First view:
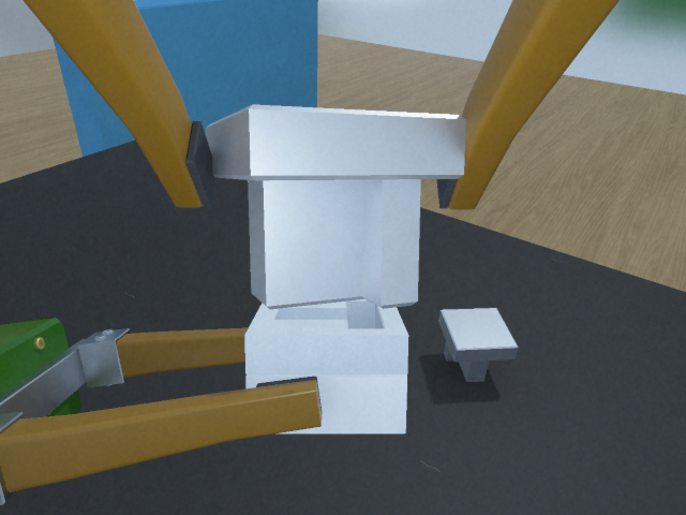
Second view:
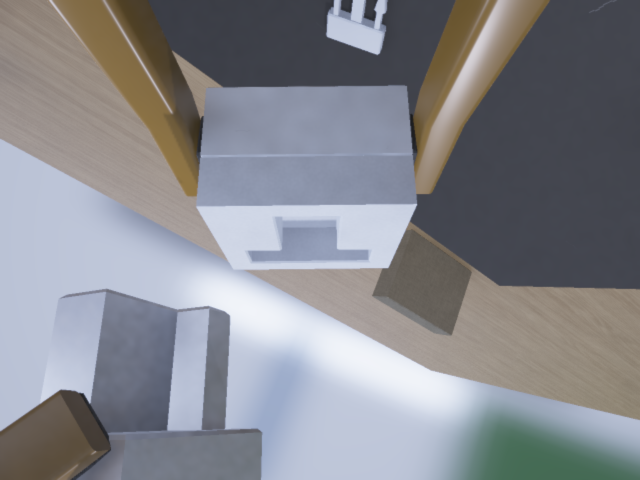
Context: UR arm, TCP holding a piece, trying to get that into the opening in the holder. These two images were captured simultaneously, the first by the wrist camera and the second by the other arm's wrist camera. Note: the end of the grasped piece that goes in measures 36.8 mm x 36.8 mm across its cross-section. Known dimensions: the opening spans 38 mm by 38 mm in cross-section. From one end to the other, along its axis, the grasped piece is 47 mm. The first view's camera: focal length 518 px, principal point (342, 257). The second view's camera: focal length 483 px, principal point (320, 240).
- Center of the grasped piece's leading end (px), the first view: (324, 297)
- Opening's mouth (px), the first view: (328, 312)
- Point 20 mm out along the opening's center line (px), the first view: (328, 259)
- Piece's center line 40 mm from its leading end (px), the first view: (323, 147)
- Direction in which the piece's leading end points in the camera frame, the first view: [0.00, 0.99, 0.17]
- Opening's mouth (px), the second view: (309, 242)
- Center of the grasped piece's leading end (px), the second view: (137, 305)
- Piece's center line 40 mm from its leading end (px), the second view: (118, 465)
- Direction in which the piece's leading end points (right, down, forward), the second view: [-0.02, -0.94, 0.35]
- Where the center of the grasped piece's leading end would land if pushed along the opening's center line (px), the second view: (144, 244)
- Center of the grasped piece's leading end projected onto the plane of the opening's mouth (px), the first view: (324, 359)

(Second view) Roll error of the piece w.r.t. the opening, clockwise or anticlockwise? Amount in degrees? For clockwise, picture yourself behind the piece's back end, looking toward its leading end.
Anticlockwise, 23 degrees

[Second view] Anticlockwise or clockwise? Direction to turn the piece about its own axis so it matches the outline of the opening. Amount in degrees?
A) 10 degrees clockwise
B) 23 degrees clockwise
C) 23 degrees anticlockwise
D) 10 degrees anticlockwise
B

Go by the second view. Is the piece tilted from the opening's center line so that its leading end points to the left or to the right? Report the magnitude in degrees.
0 degrees

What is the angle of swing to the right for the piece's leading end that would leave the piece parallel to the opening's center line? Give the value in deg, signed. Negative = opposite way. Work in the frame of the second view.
0

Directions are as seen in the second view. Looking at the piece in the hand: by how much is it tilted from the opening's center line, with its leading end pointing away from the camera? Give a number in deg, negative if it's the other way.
0

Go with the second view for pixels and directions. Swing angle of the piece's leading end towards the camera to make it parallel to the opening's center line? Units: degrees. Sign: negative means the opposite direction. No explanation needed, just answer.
0

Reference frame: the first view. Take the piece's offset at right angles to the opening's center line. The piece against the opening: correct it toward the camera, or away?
away

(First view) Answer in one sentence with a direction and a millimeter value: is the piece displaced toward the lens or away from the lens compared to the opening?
It is displaced 47.3 mm toward the lens.
